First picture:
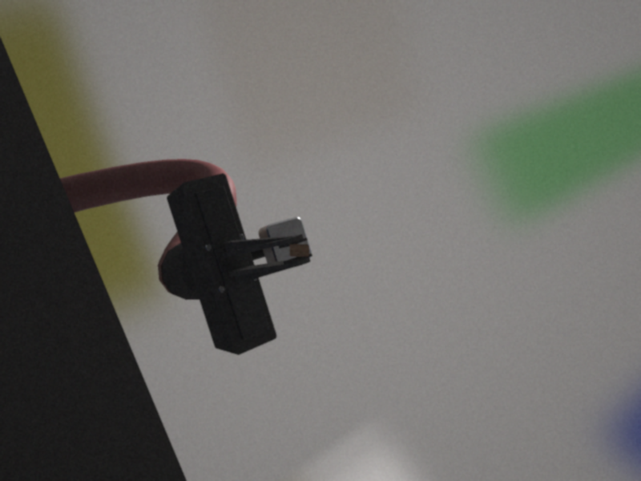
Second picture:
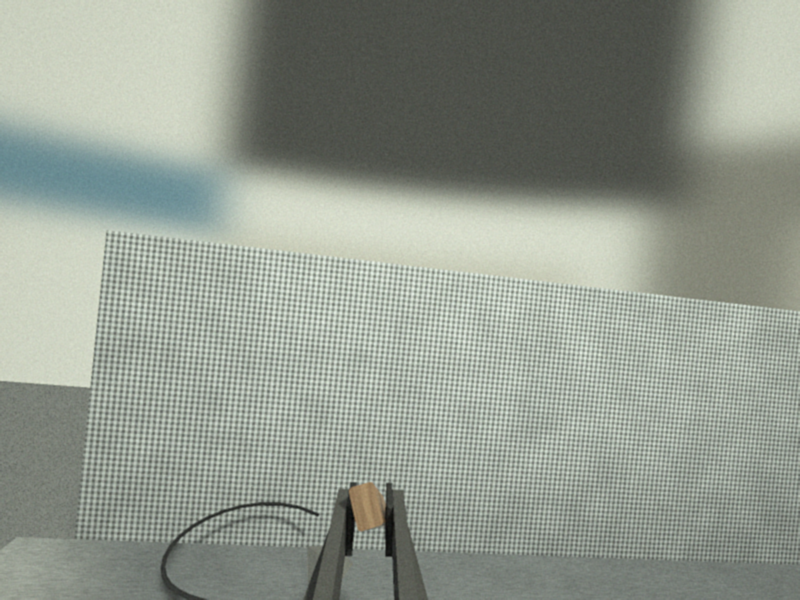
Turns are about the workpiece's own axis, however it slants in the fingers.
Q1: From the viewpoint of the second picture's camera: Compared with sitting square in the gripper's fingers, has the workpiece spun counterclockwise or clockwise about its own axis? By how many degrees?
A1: counterclockwise, 17 deg
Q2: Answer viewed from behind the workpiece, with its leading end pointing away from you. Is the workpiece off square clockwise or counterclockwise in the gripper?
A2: counterclockwise
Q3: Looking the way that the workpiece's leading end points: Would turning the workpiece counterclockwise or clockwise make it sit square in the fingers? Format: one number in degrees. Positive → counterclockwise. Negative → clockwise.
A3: -17
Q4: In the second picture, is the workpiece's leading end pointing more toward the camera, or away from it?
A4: away
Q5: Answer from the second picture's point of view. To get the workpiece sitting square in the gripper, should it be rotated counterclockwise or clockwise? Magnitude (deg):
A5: clockwise, 17 deg
